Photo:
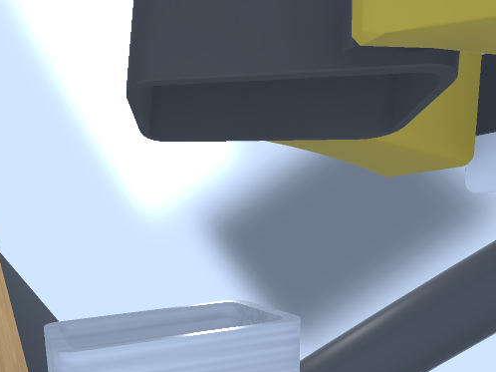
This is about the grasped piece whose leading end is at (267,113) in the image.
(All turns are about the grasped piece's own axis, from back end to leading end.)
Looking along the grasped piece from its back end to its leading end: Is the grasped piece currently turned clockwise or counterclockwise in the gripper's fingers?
clockwise
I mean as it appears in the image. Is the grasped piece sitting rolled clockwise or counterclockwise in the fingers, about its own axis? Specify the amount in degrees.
29° counterclockwise
